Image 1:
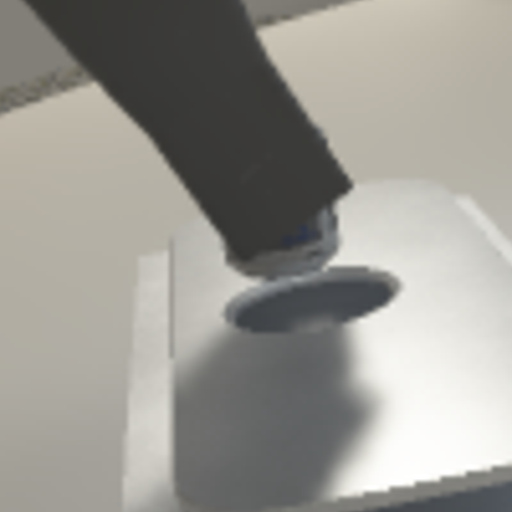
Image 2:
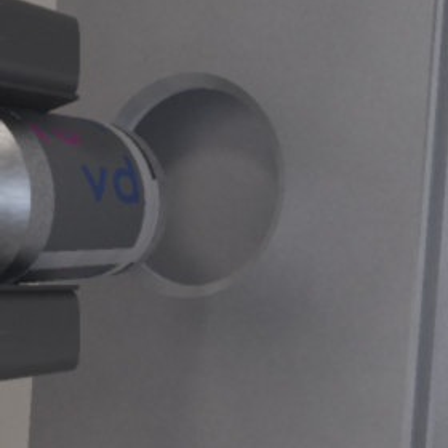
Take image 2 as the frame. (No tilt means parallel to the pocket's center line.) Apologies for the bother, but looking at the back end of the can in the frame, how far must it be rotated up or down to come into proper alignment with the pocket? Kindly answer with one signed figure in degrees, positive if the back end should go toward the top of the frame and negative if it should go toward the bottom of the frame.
+5°
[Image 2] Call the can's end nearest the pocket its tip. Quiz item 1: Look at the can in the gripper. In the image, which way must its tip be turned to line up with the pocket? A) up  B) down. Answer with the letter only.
B
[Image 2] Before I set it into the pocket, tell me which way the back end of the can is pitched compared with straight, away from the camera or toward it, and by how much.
Toward the camera by 2°
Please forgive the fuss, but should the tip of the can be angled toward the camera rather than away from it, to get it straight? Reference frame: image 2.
Yes
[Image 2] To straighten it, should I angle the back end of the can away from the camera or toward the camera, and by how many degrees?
Away from the camera, 2 degrees
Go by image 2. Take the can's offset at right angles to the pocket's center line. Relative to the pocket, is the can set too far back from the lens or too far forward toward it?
Too far back from the lens, 3.7 mm.
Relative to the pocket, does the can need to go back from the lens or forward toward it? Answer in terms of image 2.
Forward toward the lens, 3.7 mm.
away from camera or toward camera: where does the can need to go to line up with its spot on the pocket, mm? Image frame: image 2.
toward camera, 3.7 mm
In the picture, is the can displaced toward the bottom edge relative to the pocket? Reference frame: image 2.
Yes
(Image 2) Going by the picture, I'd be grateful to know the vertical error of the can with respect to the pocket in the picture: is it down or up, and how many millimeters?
Down, 3.9 mm
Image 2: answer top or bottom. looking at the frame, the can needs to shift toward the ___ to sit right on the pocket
top
